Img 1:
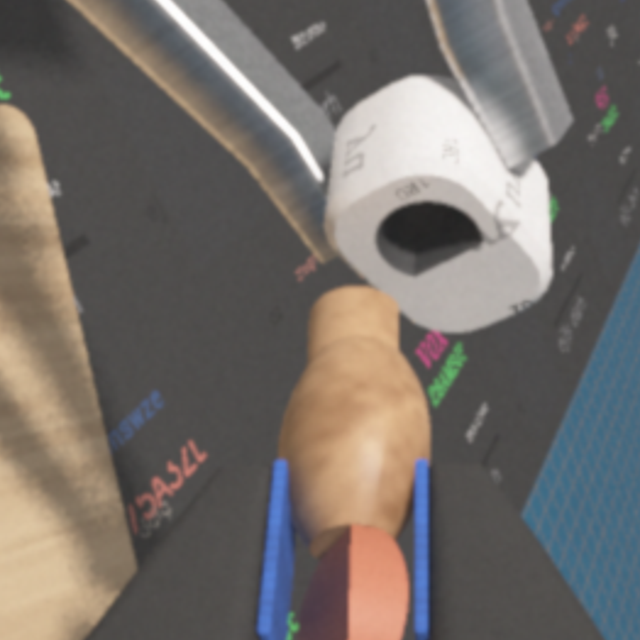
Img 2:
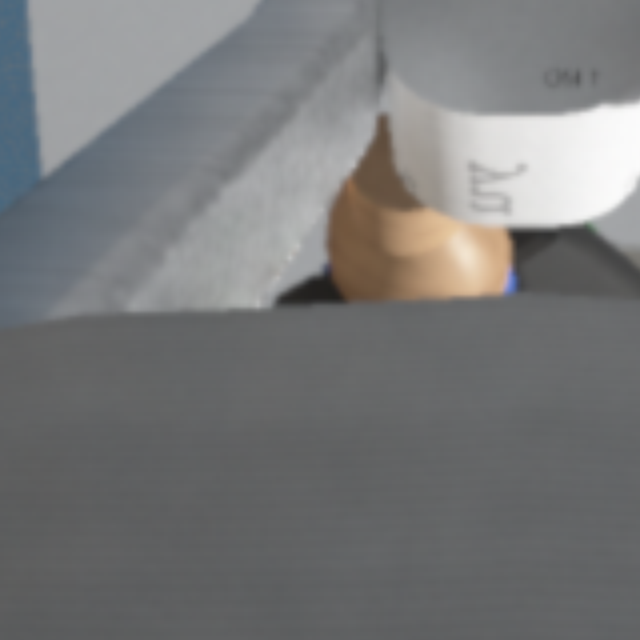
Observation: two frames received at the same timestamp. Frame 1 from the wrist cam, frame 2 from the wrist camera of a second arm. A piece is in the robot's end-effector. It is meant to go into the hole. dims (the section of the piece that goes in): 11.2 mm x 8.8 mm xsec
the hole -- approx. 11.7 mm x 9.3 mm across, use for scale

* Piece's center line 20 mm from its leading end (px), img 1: [353, 460]
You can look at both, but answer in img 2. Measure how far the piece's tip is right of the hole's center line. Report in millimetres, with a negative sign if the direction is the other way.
-11
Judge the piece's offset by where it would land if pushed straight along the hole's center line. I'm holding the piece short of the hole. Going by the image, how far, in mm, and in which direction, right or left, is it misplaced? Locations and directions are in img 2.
11 mm, left
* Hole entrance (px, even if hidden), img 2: [528, 124]
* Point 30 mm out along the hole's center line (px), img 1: [418, 449]
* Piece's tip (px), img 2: [406, 158]
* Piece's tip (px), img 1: [357, 315]
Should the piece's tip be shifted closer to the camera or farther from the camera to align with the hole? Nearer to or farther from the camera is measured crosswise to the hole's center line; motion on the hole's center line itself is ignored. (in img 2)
Closer
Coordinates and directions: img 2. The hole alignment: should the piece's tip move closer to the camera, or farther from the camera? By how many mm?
1 mm closer
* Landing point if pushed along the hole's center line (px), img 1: [361, 279]
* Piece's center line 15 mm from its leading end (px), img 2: [416, 236]
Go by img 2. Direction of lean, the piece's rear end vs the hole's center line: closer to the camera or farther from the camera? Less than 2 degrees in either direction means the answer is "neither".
Farther
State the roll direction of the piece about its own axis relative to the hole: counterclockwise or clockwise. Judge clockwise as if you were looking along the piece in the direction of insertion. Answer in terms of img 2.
Counterclockwise
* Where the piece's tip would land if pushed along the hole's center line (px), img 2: [402, 118]
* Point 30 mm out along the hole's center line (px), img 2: [526, 301]
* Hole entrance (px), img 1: [429, 241]
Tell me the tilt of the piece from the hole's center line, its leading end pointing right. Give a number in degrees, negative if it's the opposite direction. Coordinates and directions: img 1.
-3
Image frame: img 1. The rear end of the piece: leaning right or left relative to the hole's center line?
Right
